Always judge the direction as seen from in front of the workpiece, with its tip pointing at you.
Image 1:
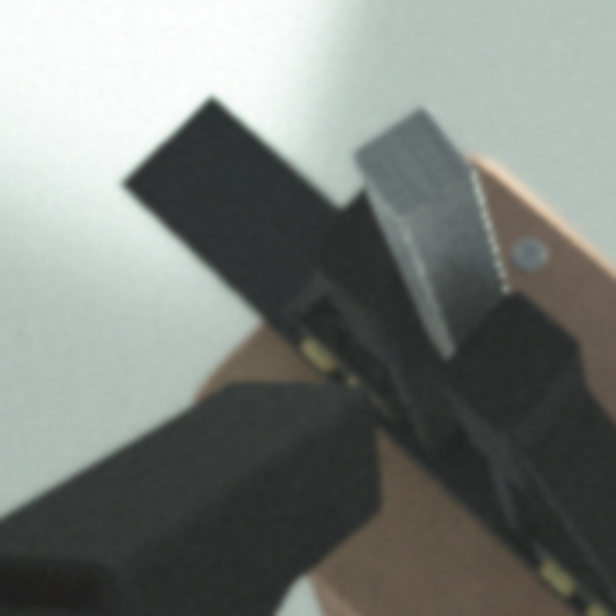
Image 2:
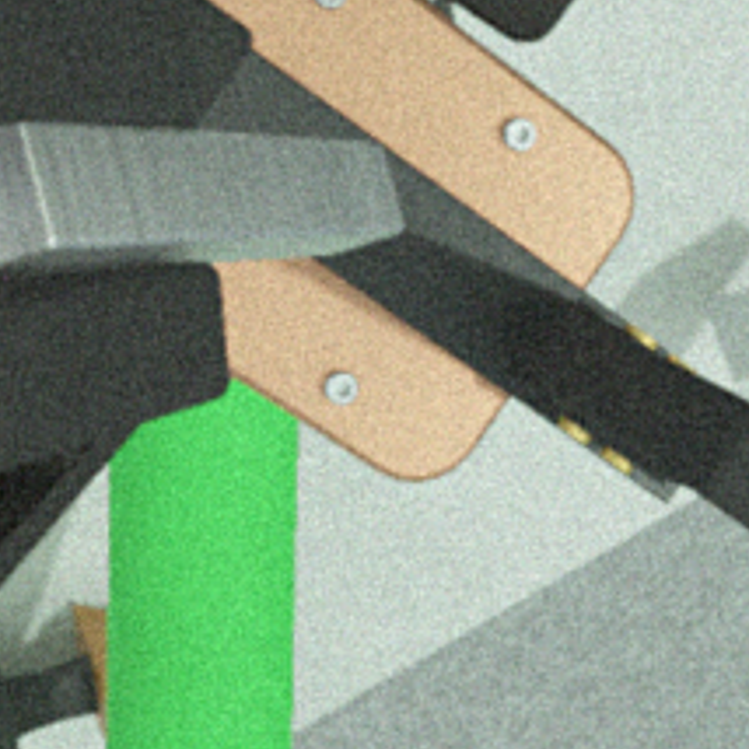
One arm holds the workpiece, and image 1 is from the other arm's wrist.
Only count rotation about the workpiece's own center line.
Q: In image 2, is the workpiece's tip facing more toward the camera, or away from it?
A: away

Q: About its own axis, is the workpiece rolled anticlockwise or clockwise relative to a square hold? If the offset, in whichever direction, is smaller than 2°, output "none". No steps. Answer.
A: clockwise
